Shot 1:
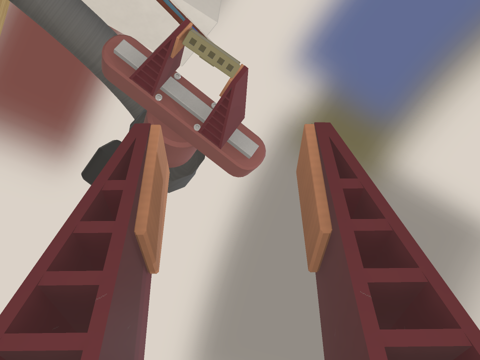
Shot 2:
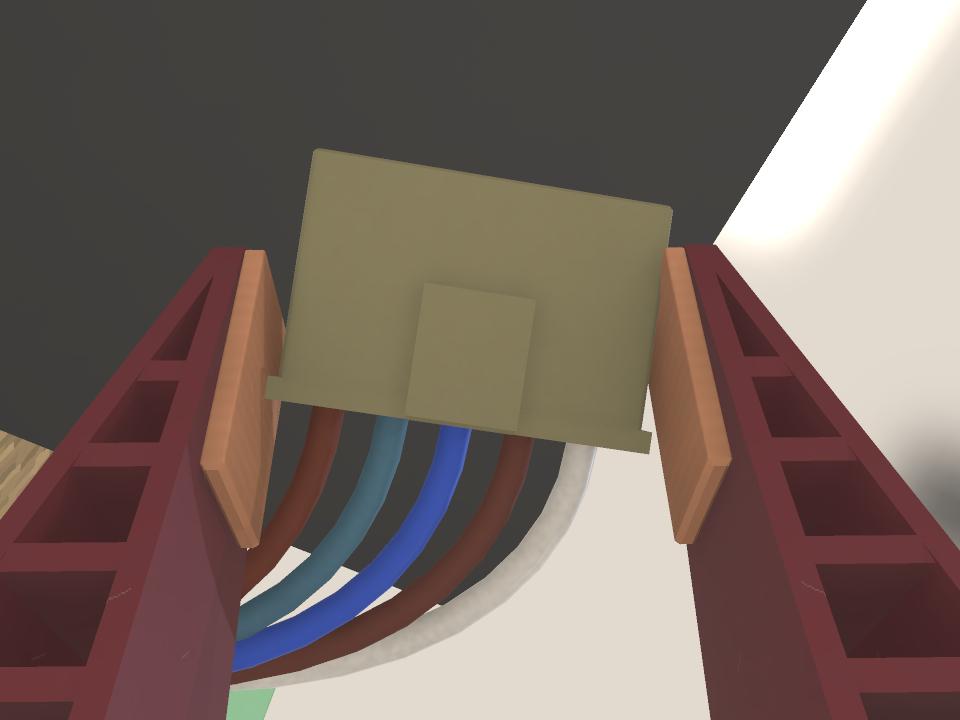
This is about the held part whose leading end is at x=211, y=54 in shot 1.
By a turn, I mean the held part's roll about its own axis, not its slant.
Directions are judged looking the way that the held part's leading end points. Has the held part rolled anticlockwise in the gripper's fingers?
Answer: no
